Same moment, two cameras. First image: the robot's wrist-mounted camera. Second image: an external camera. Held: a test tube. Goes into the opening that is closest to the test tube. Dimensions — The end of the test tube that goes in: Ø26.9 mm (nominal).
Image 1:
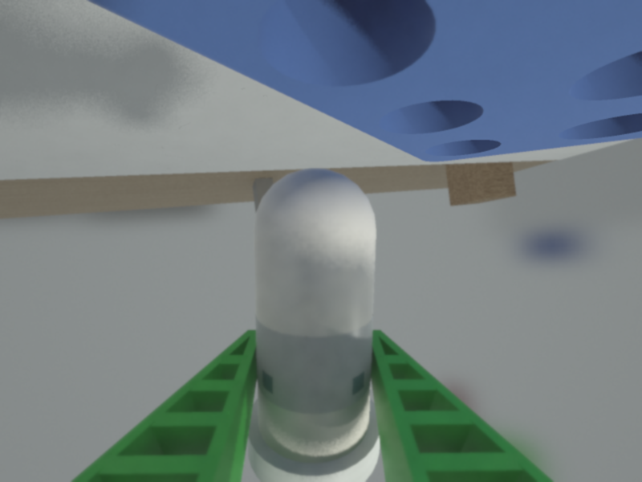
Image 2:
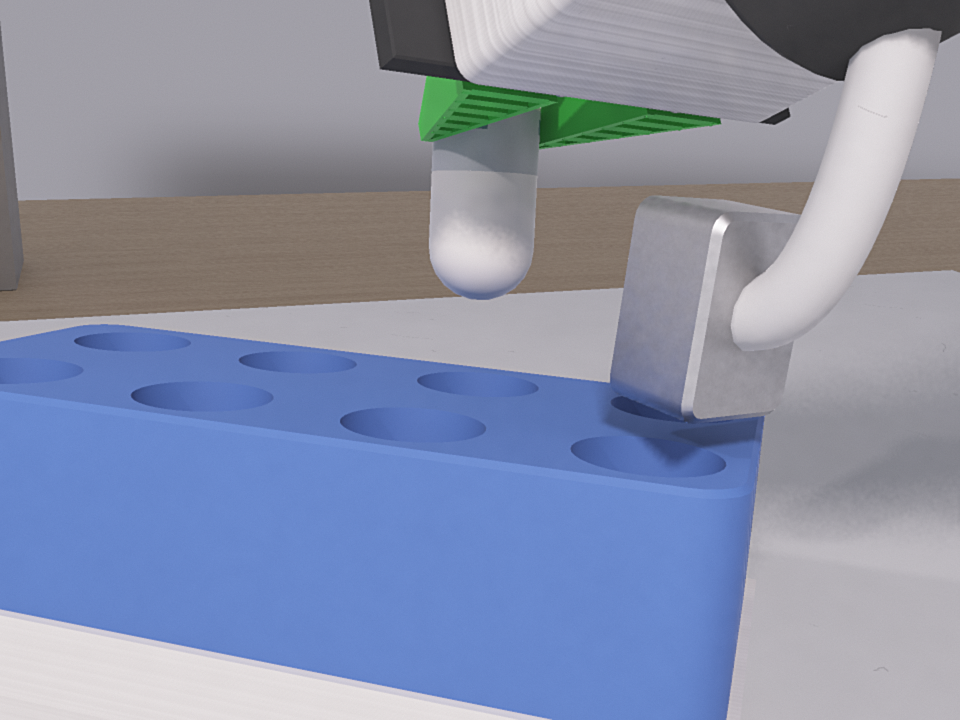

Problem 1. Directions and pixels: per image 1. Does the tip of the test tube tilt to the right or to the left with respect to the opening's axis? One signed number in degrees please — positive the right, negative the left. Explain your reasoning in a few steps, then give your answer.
Tip at [315, 169]
50 mm back along its center line: [314, 380]
If it were straight, that would be at [317, 389]
The difference has a component of 4.3 px to the left
At about 4.21 px/mm, that's 4.3 / 4.21 = 1.0 mm
Its rear end leans asin(1.0 / 50) = 1° that way, so its tip points to the right
Answer: 1

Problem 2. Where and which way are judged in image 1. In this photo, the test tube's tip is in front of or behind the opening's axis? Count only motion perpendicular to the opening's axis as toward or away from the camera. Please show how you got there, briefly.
Image 1: tip at [315, 169], opening at [344, 47]
Image 2: tip at [479, 299], opening at [477, 383]
Let g be the gap along the axis, d the offset away from image 1's camera, and s the offset to the right in image 1
s ≈ -5.8 mm
In image 1 it looks 21.8 mm out along the axis: 0.87 g + 0.49 d + 0.03 s = 21.8
In image 2 it looks -1.2 mm across the axis (right is positive): -0.63 d - 0.77 s = -1.2
Solving: g = 20.2 mm, d = 9.0 mm
Answer: Behind

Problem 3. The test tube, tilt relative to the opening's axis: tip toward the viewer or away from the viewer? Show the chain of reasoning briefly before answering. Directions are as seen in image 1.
If it were straight, the test tube would be seen about 81° from end-on
It's seen about 84° from end-on
Its rear end leans 84 - 81 = 3° away from the viewer, so its tip points toward the viewer
Answer: Toward
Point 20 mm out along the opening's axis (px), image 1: [344, 160]
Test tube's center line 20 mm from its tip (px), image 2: [482, 221]
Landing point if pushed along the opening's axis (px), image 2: [473, 375]
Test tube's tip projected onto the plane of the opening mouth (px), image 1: [314, 73]

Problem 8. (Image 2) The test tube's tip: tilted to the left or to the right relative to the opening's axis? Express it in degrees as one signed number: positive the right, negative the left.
1

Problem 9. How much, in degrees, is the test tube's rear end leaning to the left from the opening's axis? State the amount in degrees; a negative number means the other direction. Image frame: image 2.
1
